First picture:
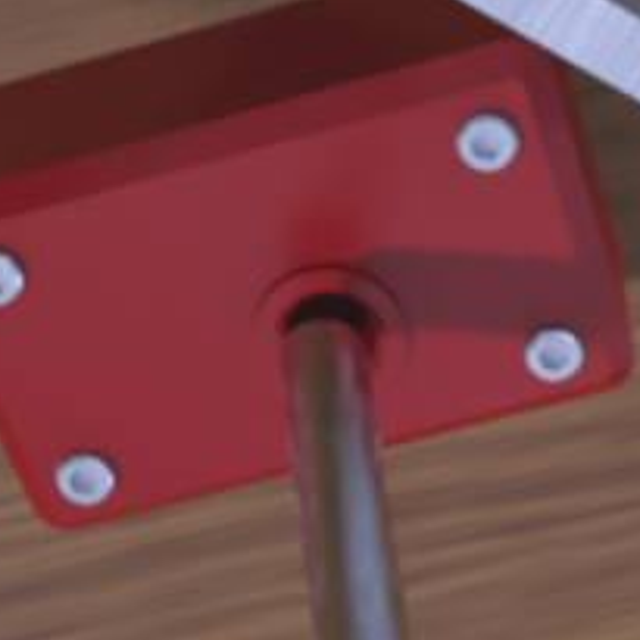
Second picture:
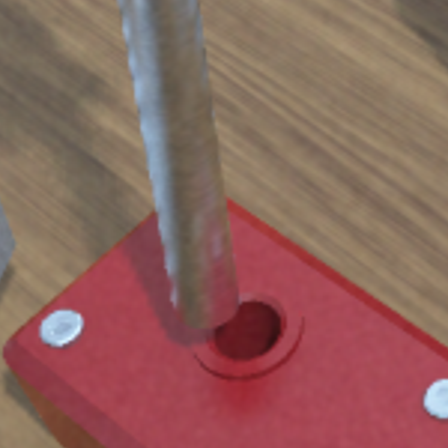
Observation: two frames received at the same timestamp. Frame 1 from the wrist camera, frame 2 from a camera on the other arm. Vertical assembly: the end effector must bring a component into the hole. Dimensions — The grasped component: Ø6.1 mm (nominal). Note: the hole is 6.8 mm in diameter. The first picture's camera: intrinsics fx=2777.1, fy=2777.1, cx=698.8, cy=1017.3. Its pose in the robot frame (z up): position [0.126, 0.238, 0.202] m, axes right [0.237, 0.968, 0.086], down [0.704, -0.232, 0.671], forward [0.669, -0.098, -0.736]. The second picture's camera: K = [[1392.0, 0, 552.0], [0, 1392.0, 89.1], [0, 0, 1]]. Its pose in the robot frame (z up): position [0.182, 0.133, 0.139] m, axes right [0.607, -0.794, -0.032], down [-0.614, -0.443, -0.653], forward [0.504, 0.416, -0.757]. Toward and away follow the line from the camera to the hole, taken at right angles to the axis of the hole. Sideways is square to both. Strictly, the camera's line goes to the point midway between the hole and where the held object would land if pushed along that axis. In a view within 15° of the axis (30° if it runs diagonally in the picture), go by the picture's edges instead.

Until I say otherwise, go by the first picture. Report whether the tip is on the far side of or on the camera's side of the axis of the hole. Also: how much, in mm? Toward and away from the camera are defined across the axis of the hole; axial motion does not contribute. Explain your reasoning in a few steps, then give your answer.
The first picture: tip at x=322, y=355, hole at x=330, y=340
The second picture: tip at x=207, y=304, hole at x=245, y=326
Let g be the gap along the axis, d the offset away from the first picture's camera, and s the offset to the right in the first picture
s ≈ -0.5 mm
In the first picture it looks 1.1 mm out along the axis: 0.48 g + 0.88 d = 1.1
In the second picture it looks -2.6 mm across the axis (right is positive): 0.99 d - 0.12 s = -2.6
Solving: g = 7.2 mm, d = -2.7 mm
Final answer: 2.7 mm to the camera's side
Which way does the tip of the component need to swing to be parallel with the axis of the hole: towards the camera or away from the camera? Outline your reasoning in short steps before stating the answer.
Tip at x=322, y=355
20 mm back along its center line: x=350, y=551
If it were straight, that would be at x=318, y=510
The difference has a component of 42.7 px away from the camera
At about 13.29 px/mm, that's 42.7 / 13.29 = 3.2 mm
Its tail end leans asin(3.2 / 20) = 9° that way, so its tip points towards the camera
Final answer: Away
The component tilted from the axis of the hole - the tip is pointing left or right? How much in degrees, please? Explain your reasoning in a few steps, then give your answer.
Tip at x=322, y=355
20 mm back along its center line: x=350, y=551
If it were straight, that would be at x=318, y=510
The difference has a component of 32.8 px right
At about 15.65 px/mm, that's 32.8 / 15.65 = 2.1 mm
Its tail end leans asin(2.1 / 20) = 6° that way, so its tip points left
Final answer: 6° left
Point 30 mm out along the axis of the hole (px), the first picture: x=325, y=570
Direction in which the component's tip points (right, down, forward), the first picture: [-0.17, -0.78, 0.60]
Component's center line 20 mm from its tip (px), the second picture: x=181, y=145
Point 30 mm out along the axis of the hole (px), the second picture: x=174, y=137
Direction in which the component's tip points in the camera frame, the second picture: [-0.05, 0.77, 0.63]
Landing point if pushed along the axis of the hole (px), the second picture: x=223, y=343
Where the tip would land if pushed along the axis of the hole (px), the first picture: x=324, y=305
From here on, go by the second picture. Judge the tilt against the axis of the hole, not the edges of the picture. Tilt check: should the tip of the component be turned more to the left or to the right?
right
